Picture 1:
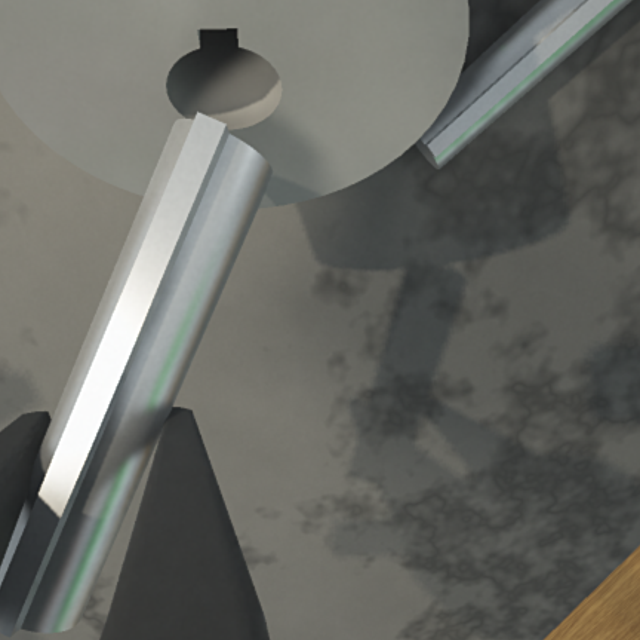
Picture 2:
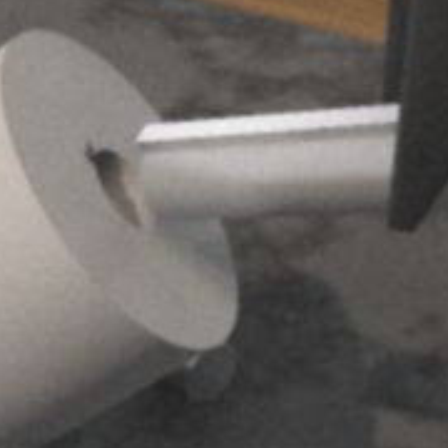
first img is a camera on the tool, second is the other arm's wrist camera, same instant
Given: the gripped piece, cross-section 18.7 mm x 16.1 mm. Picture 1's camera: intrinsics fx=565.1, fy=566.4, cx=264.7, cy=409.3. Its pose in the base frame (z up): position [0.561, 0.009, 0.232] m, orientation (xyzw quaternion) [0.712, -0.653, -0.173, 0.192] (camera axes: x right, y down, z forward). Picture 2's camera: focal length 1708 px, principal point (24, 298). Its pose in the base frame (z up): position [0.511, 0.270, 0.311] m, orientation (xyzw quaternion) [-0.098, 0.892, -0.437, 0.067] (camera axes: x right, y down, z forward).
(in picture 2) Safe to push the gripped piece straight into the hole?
Not yet. Swing the gripped piece's back end 23 degrees up in the image and 18 degrees farther from the camera, pivoting on its tip. Move the gripped piece 2 mm up in the image and 1 mm closer to the camera. Then guide it straight in.
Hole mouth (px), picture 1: (224, 91)
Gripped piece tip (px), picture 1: (224, 150)
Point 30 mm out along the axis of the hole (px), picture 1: (226, 282)
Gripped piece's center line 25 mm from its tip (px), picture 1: (159, 304)
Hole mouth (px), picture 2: (125, 189)
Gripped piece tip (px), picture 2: (167, 176)
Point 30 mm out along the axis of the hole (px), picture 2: (257, 102)
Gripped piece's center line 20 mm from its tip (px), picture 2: (260, 171)
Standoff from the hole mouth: 8 mm
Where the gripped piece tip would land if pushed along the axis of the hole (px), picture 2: (133, 198)
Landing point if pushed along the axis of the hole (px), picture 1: (223, 103)
